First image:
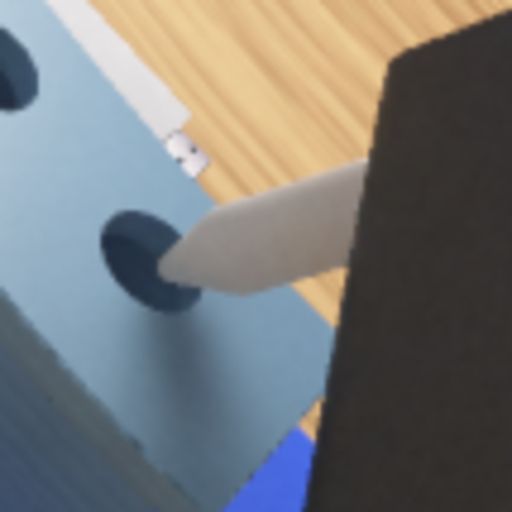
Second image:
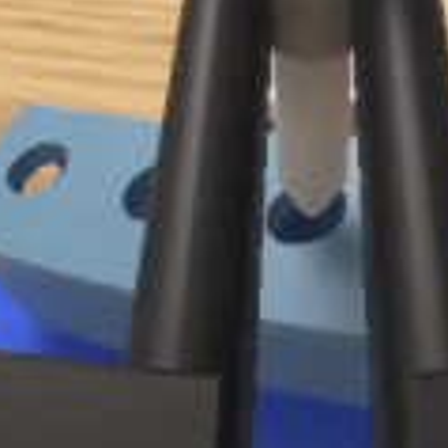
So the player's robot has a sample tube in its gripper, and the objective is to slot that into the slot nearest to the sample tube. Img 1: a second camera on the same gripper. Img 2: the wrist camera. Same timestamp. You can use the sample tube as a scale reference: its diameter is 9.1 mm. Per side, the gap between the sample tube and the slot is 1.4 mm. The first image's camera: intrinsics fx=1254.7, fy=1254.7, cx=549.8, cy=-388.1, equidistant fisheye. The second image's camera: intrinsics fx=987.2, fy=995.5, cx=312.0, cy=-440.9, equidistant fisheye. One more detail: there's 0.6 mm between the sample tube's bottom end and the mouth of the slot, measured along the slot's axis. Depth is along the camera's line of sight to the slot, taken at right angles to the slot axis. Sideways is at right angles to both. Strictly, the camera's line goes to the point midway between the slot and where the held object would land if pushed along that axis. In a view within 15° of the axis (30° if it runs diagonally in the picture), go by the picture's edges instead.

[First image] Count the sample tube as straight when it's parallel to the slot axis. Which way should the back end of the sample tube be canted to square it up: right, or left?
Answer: It should be canted left.
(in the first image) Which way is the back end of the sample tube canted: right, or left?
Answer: It's canted right.
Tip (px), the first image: (164, 270)
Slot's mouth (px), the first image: (152, 261)
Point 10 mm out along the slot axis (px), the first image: (208, 211)
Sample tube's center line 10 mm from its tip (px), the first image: (247, 246)
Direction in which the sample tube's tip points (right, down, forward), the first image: [-0.90, 0.43, 0.12]
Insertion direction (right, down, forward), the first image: [-0.67, 0.72, 0.17]
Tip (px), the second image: (312, 210)
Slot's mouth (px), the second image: (305, 211)
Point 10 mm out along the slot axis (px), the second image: (276, 167)
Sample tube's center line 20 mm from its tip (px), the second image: (312, 114)
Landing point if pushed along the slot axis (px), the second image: (313, 213)
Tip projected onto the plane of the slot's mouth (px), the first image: (161, 272)
